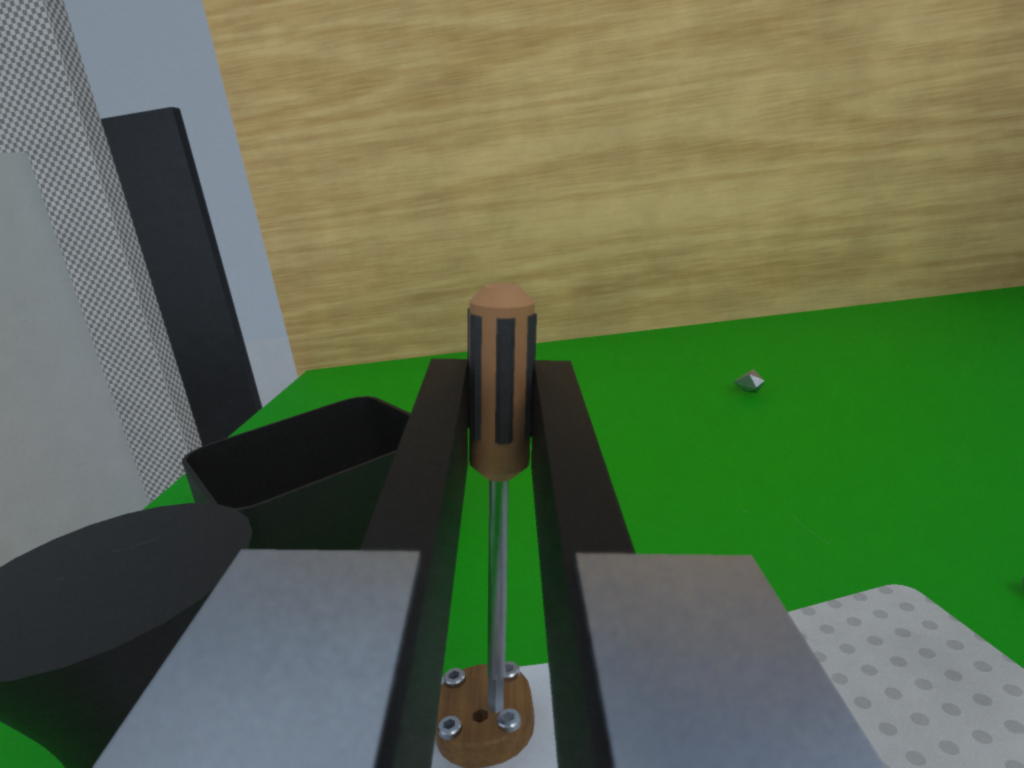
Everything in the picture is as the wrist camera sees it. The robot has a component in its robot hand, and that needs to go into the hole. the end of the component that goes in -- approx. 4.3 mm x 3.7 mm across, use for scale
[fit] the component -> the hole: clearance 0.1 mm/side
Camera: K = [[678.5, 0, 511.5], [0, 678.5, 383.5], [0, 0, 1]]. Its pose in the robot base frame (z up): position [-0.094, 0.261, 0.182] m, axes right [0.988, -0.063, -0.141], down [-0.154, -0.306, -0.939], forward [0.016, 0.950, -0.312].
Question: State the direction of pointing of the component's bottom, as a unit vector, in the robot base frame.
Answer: [-0.16, 0.00, -0.99]

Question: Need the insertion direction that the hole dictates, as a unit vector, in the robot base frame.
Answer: [0.00, 0.00, -1.00]

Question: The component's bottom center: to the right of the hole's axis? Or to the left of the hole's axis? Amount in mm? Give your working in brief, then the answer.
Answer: Bottom at [495, 707], hole at [480, 715]
Gap along the axis ≈ 4.3 mm
Pushed straight in, it lands at [498, 721]
Its miss has a component of 16.6 px to the right
Scale that way ≈ 4.12 px/mm
Offset = 16.6 / 4.12 = 4.0 mm
Answer: Right, 4.0 mm

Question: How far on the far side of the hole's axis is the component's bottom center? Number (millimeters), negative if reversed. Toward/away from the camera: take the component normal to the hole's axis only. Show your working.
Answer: Bottom at [495, 707], hole at [480, 715]
Gap along the axis ≈ 4.3 mm
Pushed straight in, it lands at [498, 721]
Its miss has a component of 10.2 px nearer to the camera
Scale that way ≈ 3.12 px/mm
Offset = 10.2 / 3.12 = 3.3 mm
Answer: -3.3

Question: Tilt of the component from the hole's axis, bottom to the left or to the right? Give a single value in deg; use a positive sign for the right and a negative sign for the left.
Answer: -9

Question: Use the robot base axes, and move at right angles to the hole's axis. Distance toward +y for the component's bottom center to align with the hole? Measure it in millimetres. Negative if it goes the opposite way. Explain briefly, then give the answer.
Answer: Move to the right ≈ -4.0 mm, along [0.99, 0.12, 0.00]
Move further from the camera ≈ 3.3 mm, along [-0.12, 0.99, 0.00]
y: -4.0 × 0.12 + 3.3 × 0.99 = 2.8 mm
Answer: 2.8

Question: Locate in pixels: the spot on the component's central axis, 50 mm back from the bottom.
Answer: [498, 523]

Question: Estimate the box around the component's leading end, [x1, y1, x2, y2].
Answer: [487, 701, 503, 714]

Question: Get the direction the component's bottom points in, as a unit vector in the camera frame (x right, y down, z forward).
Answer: [-0.02, 0.95, 0.31]

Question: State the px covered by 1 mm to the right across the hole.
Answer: 4.1

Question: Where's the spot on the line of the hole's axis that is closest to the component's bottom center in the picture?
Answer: [477, 701]

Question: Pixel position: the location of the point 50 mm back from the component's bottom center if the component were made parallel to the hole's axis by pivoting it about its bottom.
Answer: [461, 526]

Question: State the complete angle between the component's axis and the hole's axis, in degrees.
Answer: 9°
